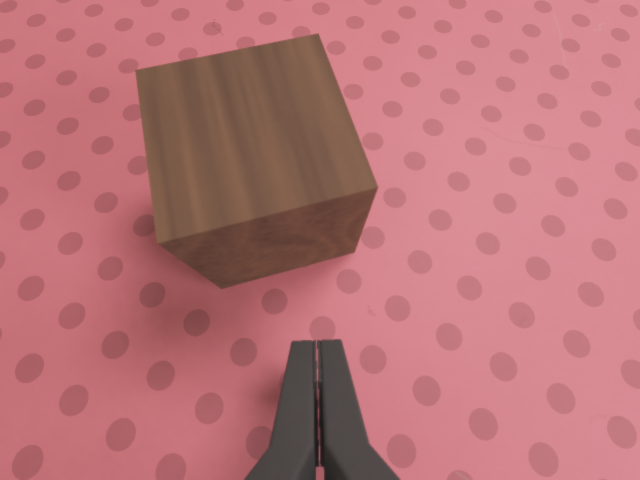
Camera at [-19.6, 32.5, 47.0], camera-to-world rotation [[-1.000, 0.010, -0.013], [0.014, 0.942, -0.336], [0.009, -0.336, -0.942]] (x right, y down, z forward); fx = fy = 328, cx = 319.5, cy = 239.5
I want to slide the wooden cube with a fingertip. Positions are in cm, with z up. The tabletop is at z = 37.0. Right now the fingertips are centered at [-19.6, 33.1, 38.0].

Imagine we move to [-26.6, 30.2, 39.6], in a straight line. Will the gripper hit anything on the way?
No

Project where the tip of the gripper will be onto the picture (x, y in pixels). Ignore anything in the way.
[607, 248]

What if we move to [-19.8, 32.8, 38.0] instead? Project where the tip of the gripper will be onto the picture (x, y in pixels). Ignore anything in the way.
[325, 366]
